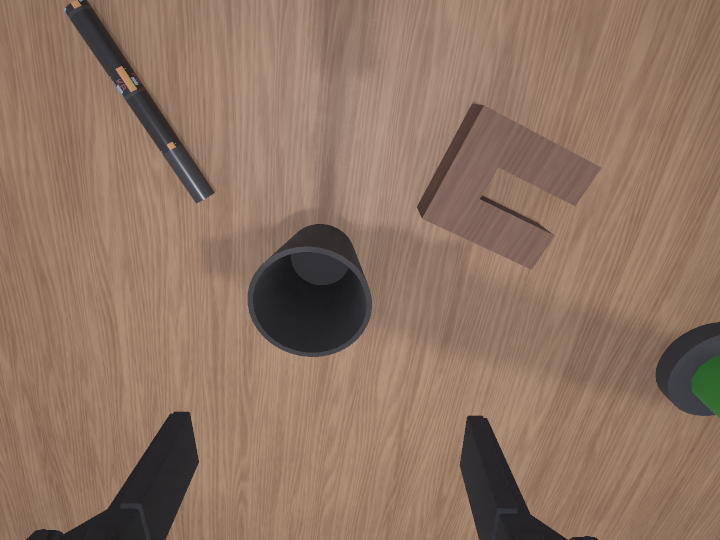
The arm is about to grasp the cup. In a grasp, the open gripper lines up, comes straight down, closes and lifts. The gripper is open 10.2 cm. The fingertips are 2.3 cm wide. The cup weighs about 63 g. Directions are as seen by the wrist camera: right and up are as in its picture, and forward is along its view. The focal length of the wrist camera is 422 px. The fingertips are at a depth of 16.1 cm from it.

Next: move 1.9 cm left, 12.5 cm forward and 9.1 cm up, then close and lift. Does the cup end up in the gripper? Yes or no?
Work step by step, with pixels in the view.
Open fingertips: (238, 230) and (389, 232)
Their height above the table: 4.9 cm
Way in: clear.
The fingers overlap it by 3.5 cm from their tips.
They meet a corner or a slope.
That's too steep for friction to hold.
Answer: No

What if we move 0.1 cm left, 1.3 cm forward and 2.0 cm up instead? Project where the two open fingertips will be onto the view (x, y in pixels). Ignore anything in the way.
(203, 376) and (451, 379)

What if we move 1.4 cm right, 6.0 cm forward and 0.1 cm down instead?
(266, 393) and (461, 395)

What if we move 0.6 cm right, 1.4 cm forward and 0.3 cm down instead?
(223, 431) and (469, 434)

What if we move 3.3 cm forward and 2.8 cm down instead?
(223, 468) and (445, 471)
